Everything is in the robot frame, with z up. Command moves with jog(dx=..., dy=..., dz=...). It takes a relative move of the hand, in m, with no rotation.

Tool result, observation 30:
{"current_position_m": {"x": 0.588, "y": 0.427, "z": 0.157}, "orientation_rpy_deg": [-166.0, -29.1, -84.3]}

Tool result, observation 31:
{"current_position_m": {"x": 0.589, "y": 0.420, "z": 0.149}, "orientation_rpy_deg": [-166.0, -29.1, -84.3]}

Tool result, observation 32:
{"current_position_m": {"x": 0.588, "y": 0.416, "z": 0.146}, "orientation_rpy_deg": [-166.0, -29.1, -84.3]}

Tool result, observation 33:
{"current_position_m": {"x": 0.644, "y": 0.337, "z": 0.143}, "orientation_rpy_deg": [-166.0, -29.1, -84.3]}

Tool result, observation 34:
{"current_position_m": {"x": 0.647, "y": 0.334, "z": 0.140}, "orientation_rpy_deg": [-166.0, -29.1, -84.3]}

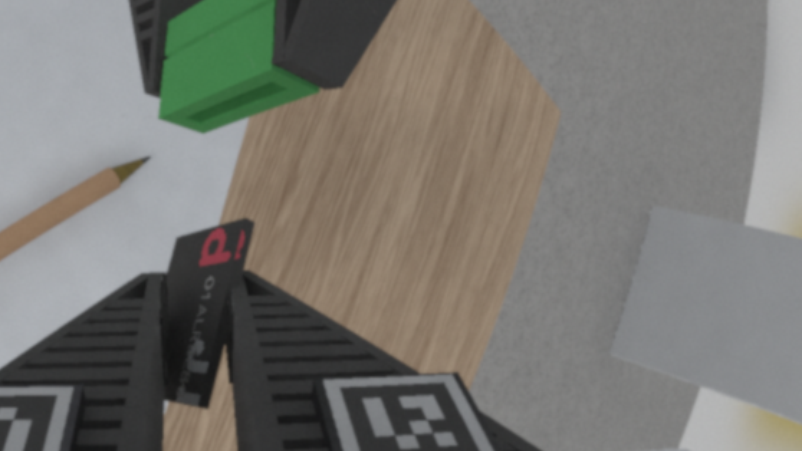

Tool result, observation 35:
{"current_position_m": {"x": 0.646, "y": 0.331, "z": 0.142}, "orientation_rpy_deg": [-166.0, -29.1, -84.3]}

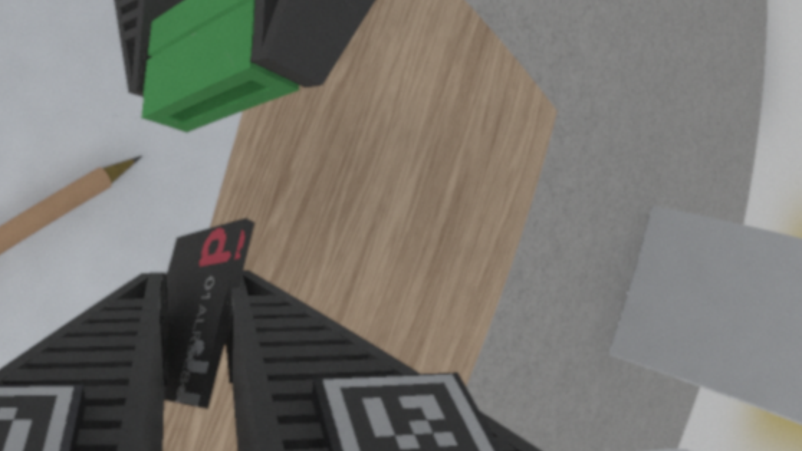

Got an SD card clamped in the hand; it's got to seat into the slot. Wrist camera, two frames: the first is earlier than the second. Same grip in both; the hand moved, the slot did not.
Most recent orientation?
[-166.0, -29.1, -84.3]

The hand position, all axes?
{"x": 0.646, "y": 0.331, "z": 0.142}
